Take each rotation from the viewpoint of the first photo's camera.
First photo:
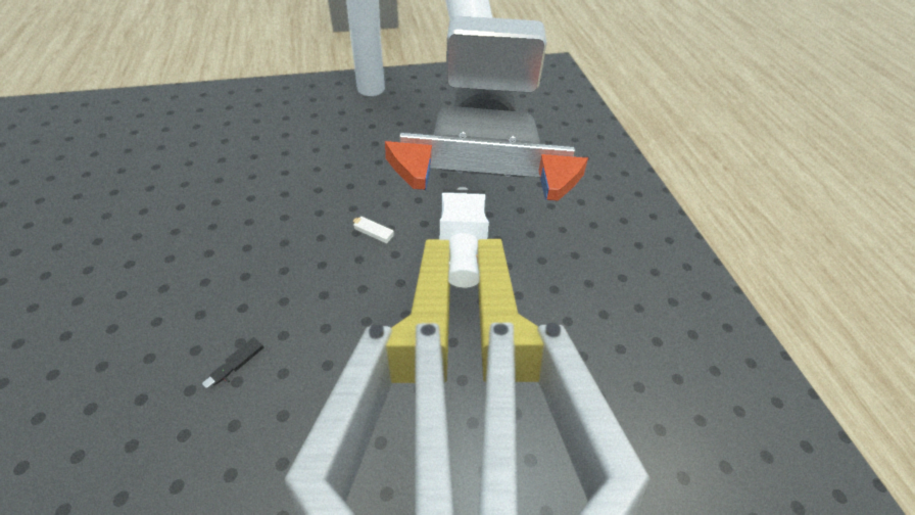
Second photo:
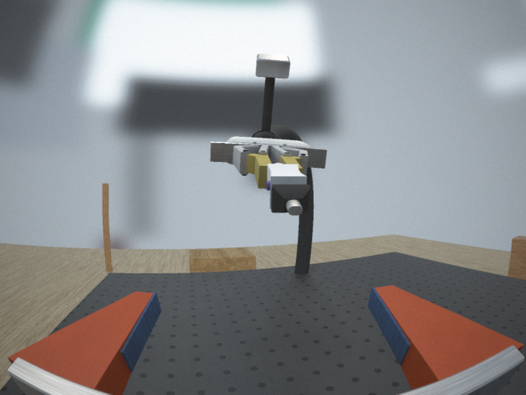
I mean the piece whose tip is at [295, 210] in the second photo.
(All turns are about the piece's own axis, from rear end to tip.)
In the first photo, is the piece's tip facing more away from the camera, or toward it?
Away
